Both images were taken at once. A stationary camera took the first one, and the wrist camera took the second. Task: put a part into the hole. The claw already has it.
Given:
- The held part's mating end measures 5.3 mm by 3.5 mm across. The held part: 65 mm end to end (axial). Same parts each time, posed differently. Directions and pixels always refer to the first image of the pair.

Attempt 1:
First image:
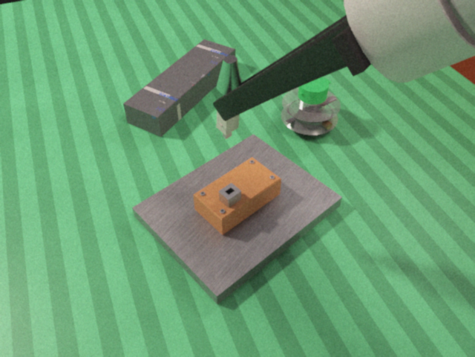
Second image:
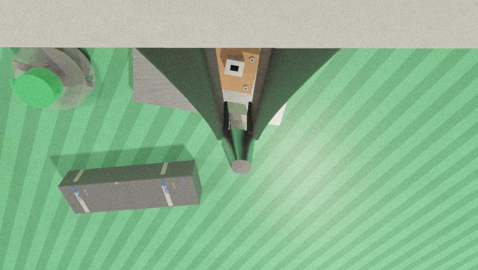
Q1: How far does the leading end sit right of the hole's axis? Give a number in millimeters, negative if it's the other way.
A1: -1.0
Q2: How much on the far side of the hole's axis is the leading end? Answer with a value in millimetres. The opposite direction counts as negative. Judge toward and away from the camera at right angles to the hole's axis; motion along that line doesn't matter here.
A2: 0.6
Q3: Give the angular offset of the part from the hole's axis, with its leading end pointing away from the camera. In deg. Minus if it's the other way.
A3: 6.7

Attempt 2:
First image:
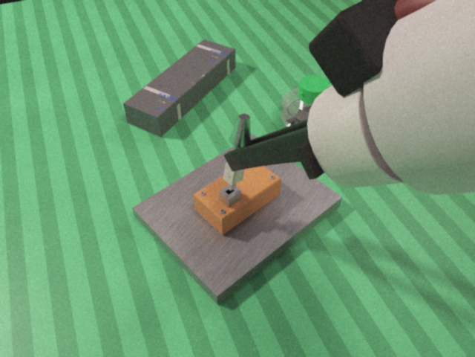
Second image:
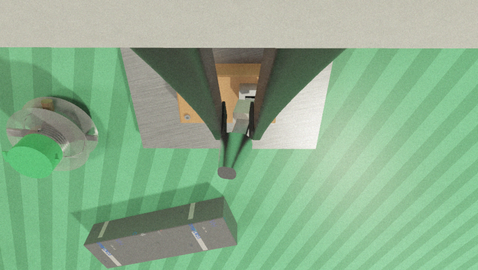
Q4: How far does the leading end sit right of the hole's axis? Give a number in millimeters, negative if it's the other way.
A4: 1.1
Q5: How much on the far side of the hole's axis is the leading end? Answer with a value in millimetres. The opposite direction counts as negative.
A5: -0.9
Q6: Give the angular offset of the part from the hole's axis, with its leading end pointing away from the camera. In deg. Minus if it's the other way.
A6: -5.8

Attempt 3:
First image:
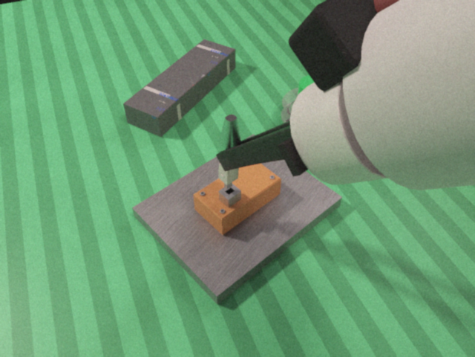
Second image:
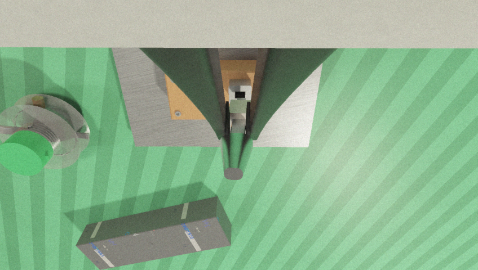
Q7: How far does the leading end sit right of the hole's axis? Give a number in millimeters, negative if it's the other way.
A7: -1.3
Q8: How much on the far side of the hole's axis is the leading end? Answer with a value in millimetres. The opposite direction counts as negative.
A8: 0.4
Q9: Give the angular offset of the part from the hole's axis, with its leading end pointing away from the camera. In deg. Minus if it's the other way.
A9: -2.0

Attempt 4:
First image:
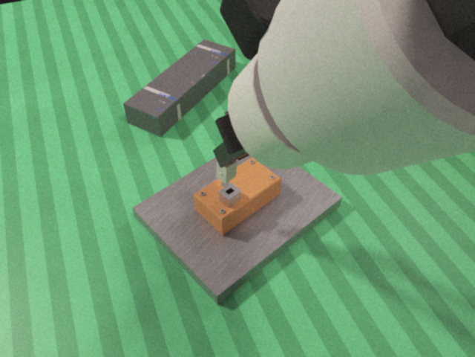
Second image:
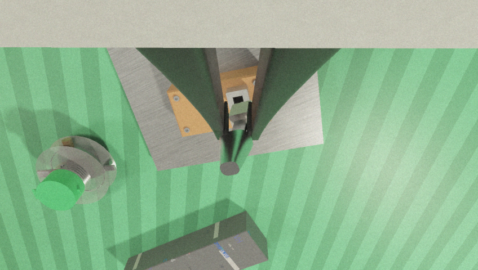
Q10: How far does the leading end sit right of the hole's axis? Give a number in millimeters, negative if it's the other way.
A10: -3.3
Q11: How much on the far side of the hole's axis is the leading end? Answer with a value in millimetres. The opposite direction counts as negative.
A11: -3.8
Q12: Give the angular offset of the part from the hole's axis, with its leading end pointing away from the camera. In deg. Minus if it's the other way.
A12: -3.9
